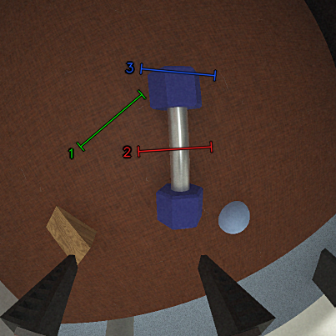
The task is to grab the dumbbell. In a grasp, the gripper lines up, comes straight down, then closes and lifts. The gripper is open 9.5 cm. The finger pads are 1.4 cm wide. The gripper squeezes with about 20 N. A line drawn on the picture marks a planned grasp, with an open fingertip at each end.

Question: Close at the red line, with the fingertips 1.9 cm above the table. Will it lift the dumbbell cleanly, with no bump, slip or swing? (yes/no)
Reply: yes
